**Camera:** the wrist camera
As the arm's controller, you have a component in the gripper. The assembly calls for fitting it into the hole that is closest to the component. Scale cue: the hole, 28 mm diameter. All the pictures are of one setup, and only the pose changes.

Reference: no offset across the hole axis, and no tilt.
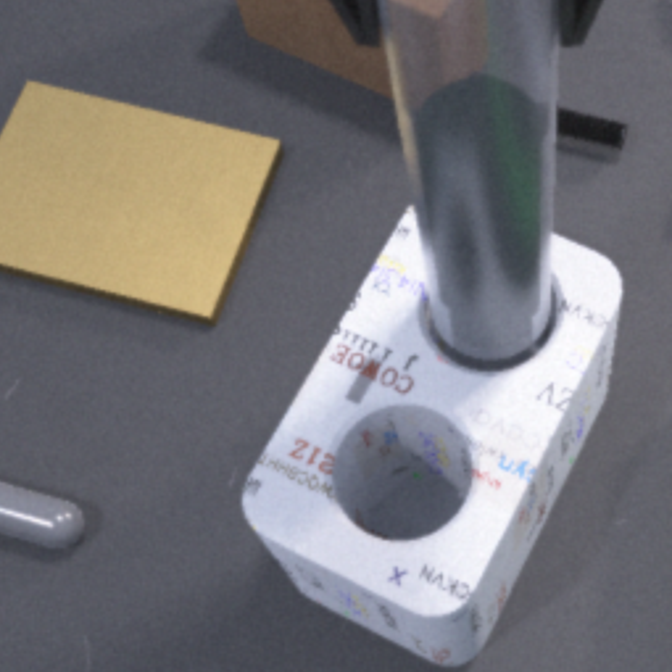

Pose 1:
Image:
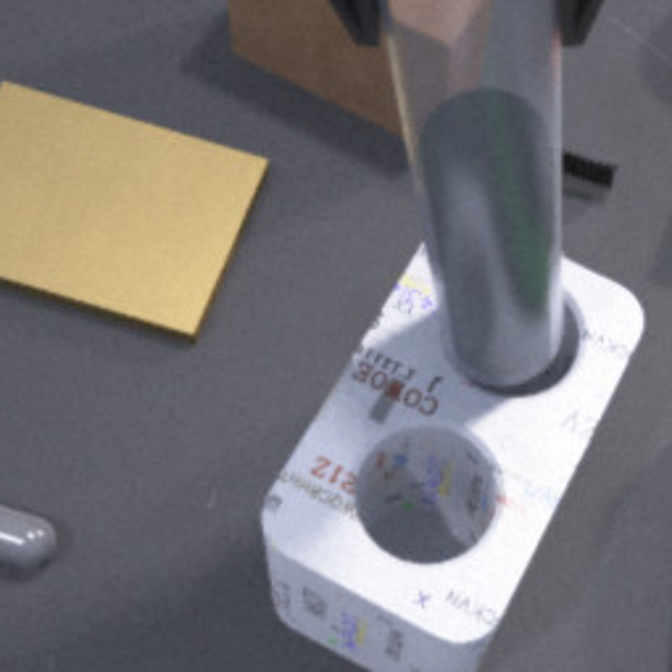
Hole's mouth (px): (514, 332)

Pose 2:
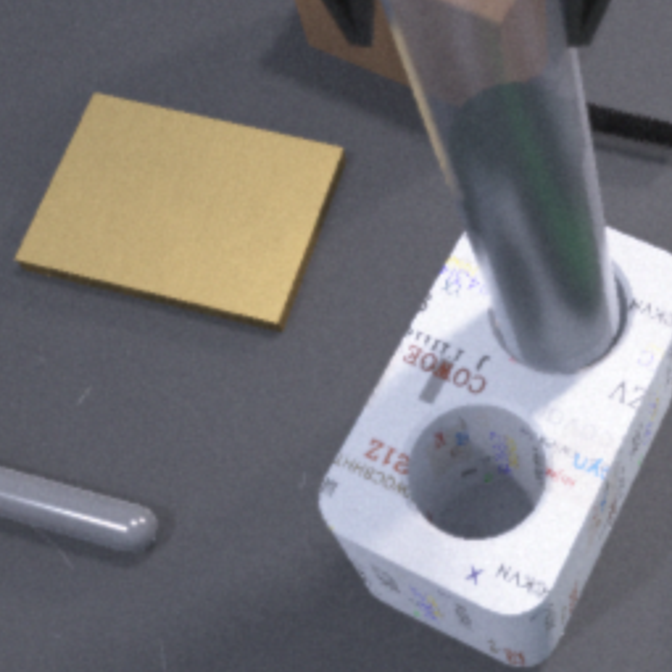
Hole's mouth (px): (561, 306)

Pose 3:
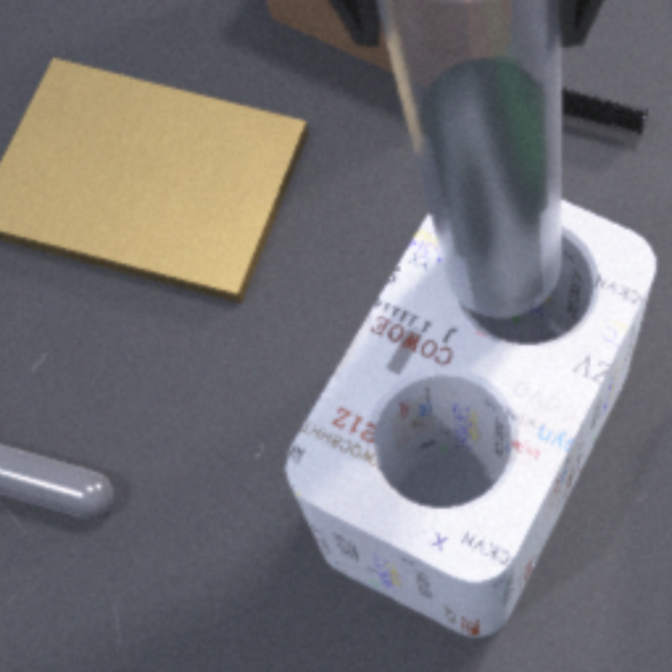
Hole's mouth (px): (527, 281)

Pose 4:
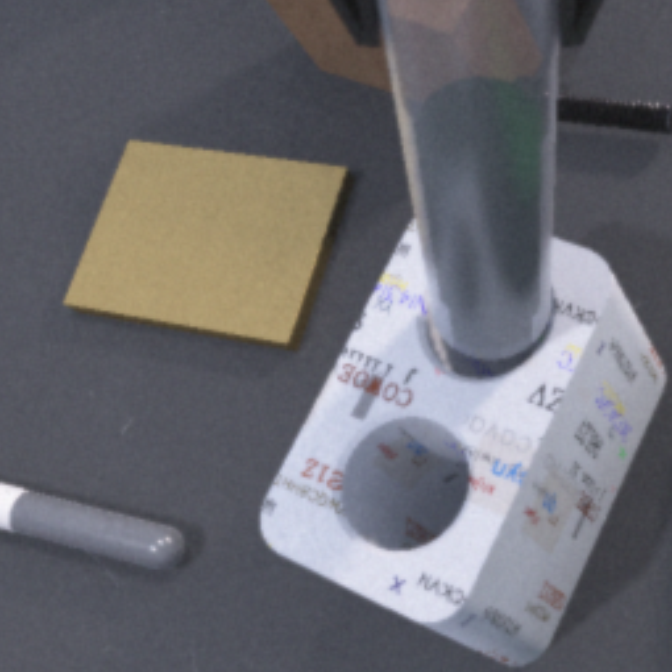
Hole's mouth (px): (485, 313)
